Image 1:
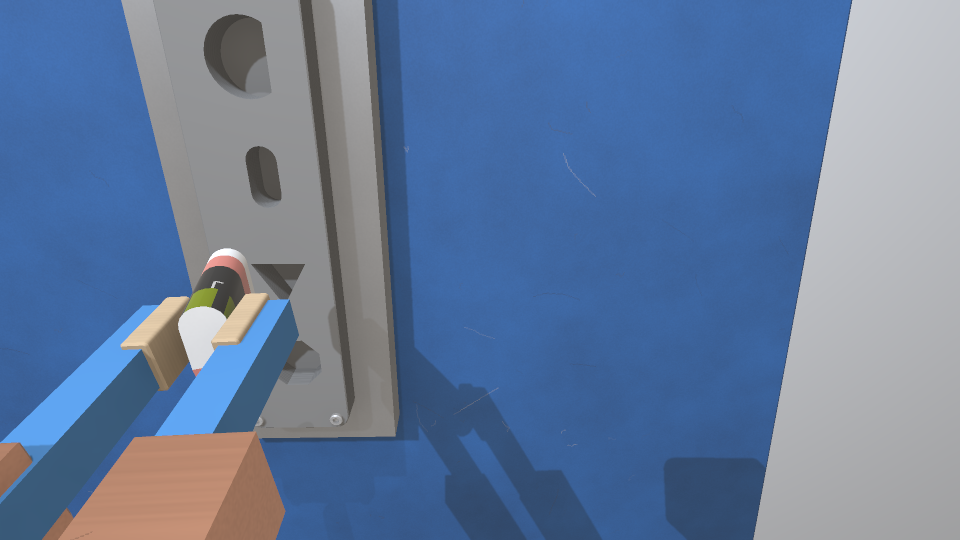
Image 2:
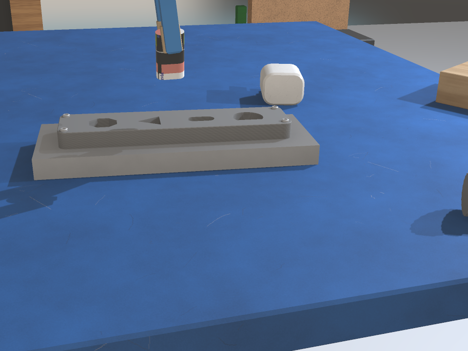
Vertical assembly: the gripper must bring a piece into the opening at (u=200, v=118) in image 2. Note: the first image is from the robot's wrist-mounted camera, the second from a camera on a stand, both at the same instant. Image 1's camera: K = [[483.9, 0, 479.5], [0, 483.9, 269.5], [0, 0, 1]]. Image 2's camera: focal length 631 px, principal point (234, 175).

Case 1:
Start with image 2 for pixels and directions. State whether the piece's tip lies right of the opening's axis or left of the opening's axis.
left

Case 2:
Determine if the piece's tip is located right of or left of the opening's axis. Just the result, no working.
left

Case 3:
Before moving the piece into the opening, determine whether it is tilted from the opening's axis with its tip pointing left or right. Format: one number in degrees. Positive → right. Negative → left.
-1

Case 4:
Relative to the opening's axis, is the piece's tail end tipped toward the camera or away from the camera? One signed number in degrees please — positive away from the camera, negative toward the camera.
-16

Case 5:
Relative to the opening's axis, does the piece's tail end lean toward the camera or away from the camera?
toward

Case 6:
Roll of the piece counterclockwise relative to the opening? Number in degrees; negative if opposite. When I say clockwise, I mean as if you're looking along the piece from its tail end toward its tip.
3

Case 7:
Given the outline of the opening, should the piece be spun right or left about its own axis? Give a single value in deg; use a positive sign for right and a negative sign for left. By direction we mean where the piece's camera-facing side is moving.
-3

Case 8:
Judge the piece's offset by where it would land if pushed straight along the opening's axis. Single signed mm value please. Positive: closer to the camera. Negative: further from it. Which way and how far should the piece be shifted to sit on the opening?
-3.2

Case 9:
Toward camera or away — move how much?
3.2 mm away from the camera.
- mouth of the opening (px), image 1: (263, 177)
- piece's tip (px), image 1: (233, 281)
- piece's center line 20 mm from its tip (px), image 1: (222, 310)
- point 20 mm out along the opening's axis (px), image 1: (241, 190)
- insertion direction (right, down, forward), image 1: [-0.03, -0.39, 0.92]
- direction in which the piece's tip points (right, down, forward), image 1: [-0.30, -0.39, 0.87]
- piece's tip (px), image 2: (170, 76)
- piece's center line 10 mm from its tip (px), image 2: (170, 65)
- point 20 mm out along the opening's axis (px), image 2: (200, 95)
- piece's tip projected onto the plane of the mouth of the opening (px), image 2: (171, 120)
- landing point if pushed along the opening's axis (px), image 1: (275, 241)
